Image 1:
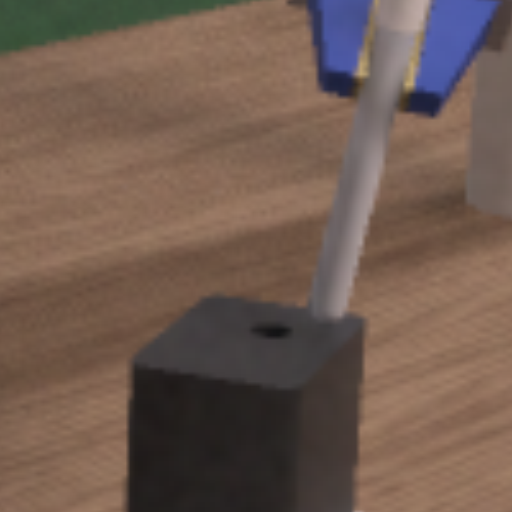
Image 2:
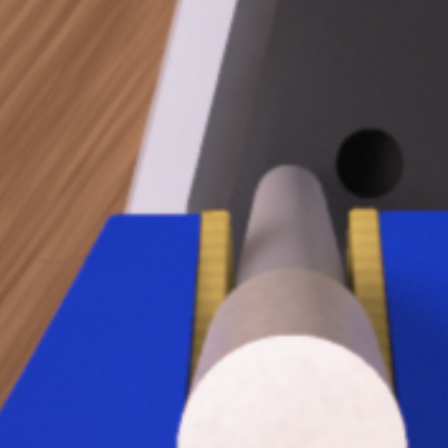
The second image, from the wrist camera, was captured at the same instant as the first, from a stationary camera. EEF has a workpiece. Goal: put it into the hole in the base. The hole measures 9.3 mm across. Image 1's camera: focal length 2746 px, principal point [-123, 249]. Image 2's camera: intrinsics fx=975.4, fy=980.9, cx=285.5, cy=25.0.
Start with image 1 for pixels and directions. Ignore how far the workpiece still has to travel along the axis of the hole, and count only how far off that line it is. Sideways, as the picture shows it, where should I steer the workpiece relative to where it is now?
Further left
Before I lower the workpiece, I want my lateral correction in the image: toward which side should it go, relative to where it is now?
The left.
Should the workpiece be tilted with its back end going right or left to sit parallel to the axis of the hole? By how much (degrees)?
left, 10 degrees
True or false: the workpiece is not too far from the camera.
False
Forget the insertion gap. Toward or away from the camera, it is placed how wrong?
Too far away from the camera
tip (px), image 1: [322, 323]
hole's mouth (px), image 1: [270, 330]
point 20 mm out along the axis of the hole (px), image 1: [274, 244]
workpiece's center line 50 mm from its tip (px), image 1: [376, 108]
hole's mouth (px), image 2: [369, 163]
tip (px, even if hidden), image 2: [289, 194]
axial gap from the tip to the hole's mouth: 1.3 mm
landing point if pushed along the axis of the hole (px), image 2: [287, 193]
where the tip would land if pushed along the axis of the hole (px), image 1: [322, 329]
